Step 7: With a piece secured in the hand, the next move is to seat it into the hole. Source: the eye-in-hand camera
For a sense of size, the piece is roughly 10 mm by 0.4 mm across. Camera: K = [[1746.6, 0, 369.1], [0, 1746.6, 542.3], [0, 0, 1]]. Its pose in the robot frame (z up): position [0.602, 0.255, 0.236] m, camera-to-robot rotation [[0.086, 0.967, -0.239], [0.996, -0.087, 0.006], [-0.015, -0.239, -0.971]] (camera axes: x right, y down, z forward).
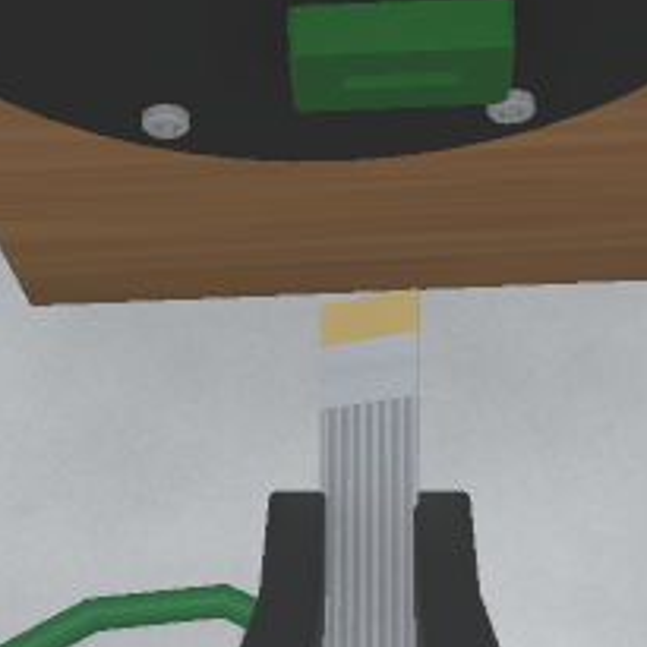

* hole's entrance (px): (401, 80)
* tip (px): (368, 298)
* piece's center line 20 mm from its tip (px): (368, 511)
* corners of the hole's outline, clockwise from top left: (343, 78), (460, 73), (460, 82), (343, 87)
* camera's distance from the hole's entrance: 17.5 cm
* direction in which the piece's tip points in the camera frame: [0.00, -0.98, 0.19]
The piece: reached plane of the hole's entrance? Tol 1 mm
no
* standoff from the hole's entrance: 23.6 mm
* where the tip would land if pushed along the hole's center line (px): (358, 65)
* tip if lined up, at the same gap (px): (412, 309)
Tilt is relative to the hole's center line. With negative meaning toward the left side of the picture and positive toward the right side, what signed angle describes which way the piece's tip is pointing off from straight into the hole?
+2°
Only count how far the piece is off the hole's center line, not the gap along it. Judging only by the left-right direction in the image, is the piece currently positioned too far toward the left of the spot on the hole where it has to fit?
Yes
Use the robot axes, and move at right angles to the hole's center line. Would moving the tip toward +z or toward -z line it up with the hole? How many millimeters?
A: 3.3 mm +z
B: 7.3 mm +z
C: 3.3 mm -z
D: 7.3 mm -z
C
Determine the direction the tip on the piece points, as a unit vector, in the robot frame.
[-1.00, 0.09, 0.05]
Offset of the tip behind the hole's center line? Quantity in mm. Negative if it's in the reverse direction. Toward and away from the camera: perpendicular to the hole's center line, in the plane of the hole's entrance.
-3.3
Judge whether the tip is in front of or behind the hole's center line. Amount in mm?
in front, 3.3 mm
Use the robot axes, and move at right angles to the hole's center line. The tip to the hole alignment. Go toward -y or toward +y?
+y
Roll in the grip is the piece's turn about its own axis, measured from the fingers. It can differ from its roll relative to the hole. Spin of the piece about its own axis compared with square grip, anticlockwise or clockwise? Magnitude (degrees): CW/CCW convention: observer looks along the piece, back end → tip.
anticlockwise, 29°
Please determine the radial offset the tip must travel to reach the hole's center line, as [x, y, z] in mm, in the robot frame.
[0.2, 4.1, -3.3]
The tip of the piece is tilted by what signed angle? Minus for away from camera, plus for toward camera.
+3°
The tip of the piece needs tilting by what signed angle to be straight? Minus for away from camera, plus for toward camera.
-3°
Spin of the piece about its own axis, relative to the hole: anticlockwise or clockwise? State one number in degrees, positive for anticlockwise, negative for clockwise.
28
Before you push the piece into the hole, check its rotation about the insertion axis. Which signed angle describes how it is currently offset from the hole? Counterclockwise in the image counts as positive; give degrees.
+28°
